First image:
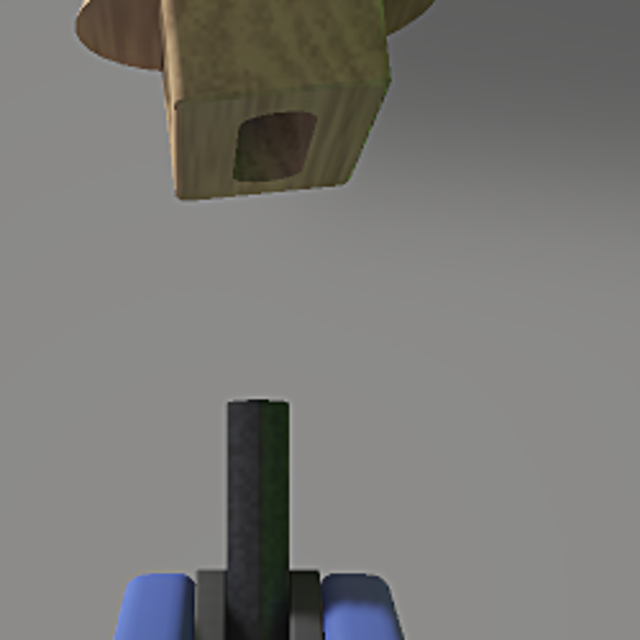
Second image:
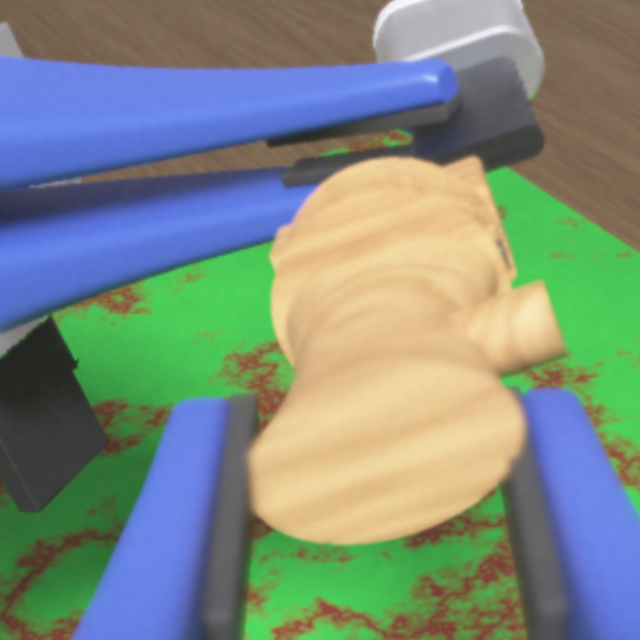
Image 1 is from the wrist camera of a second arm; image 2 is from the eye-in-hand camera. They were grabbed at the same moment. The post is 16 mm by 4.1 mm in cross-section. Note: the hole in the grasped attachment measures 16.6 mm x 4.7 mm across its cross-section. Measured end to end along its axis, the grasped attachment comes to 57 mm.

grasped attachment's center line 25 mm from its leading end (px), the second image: (390, 316)
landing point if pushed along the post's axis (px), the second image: (391, 194)
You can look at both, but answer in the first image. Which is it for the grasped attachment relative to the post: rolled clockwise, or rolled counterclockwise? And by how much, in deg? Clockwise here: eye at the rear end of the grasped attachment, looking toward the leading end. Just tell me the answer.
2 deg counterclockwise
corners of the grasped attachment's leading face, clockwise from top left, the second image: (275, 229), (478, 154), (513, 255), (315, 325)
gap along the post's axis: 15 mm
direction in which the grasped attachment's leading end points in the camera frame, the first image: [0.11, 0.99, 0.02]
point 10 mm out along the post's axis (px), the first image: (257, 269)
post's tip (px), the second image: (480, 158)
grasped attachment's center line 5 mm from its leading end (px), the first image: (263, 69)
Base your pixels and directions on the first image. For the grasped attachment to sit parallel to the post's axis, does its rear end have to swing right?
yes
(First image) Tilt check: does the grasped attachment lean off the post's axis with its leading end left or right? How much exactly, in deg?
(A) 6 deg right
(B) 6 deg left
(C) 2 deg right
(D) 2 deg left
A
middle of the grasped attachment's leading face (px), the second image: (394, 242)
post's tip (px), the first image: (257, 413)
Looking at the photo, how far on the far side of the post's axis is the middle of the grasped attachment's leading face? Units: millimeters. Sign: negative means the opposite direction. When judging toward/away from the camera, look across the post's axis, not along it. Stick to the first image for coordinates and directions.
-12
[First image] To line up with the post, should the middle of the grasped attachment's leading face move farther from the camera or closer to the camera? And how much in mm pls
12 mm farther
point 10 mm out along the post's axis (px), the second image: (487, 187)
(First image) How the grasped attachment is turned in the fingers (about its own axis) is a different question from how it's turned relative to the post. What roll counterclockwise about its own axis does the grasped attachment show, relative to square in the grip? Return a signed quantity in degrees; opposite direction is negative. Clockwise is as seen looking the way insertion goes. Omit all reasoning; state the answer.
20
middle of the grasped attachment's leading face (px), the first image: (272, 149)
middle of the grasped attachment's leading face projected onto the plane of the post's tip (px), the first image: (272, 393)
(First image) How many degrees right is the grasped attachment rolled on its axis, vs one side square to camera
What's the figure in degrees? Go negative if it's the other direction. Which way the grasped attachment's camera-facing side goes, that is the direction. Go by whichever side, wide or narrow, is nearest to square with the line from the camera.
5
